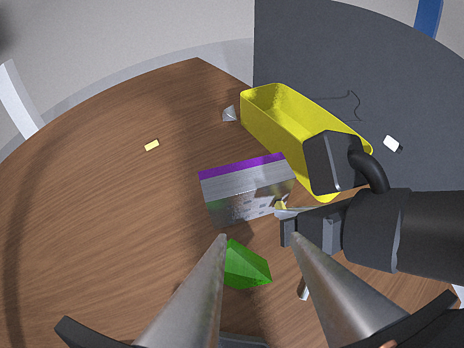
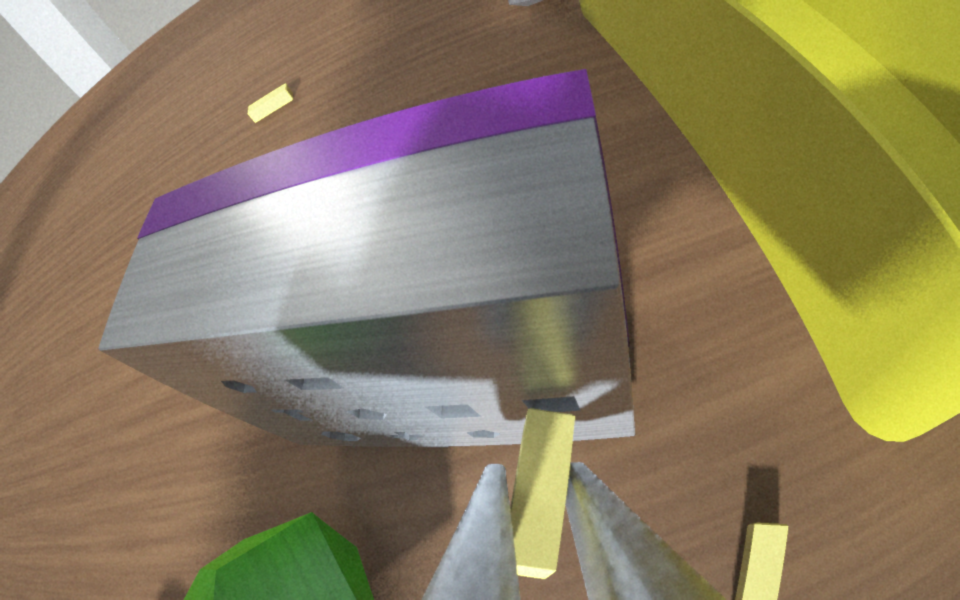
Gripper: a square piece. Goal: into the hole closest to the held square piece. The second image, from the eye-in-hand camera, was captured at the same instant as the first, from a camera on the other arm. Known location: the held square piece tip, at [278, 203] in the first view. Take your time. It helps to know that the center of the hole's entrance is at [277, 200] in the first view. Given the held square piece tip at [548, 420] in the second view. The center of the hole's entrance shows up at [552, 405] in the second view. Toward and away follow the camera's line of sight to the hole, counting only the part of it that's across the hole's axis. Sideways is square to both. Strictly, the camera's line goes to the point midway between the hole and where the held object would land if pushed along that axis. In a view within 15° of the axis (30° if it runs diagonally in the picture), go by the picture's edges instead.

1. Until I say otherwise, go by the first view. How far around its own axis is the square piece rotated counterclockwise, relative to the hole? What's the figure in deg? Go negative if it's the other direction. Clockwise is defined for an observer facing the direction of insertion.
-18

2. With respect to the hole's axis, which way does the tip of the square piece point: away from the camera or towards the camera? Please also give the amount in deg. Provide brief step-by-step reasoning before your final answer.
If it were straight, the square piece would be seen about 67° from end-on
It's seen about 54° from end-on
Its rear end leans 67 - 54 = 13° towards the camera, so its tip points away from the camera
So: 13° away

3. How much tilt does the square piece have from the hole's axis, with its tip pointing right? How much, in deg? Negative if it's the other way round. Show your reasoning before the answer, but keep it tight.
Tip at [278, 203]
10 mm back along its center line: [281, 209]
If it were straight, that would be at [281, 210]
The difference has a component of 0.1 px left
At about 0.86 px/mm, that's 0.1 / 0.86 = 0.1 mm
Its rear end leans asin(0.1 / 10) = 1° that way, so its tip points right
So: 1

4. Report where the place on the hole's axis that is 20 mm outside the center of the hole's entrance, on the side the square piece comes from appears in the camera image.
[284, 215]

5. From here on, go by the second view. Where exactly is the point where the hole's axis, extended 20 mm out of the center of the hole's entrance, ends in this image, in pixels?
[552, 513]

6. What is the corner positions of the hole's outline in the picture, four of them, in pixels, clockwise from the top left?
[521, 400], [574, 396], [580, 410], [532, 414]

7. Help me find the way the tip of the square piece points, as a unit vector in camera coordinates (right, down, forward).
[0.19, -0.77, 0.61]

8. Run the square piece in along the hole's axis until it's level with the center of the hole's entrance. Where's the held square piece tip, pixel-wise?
[548, 405]

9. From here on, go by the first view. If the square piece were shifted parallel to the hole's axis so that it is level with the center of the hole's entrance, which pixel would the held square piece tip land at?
[277, 201]
